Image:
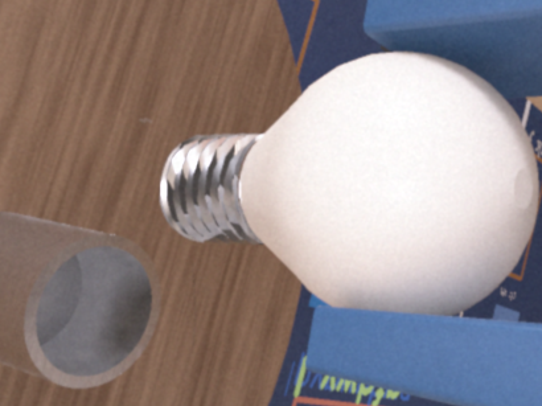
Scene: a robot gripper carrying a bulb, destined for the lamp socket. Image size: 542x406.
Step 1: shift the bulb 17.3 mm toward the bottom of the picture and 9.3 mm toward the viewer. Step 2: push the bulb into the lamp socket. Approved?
Not yet. Tilt the bulb's back end 6.9° toward the bottom of the picture, pivoting on its leading end. Then make that move, and guide it straight in.
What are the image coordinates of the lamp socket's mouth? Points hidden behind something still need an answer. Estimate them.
[97, 311]
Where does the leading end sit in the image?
[198, 189]
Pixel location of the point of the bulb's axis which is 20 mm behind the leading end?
[320, 189]
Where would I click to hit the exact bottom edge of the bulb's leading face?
[189, 240]
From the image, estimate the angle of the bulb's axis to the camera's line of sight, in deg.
43.6
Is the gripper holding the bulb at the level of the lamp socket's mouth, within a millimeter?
Yes
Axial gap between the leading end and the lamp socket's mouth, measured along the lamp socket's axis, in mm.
0.9 mm
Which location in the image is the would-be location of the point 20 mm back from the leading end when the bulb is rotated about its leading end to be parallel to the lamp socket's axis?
[315, 208]
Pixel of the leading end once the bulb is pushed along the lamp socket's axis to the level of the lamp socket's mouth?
[193, 188]
